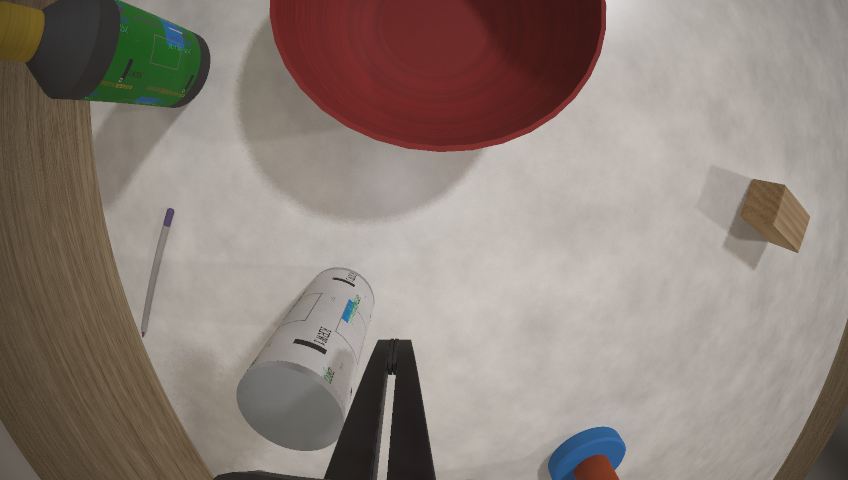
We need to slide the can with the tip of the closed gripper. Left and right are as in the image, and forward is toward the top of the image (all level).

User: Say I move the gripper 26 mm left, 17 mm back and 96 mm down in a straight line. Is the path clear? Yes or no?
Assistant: No
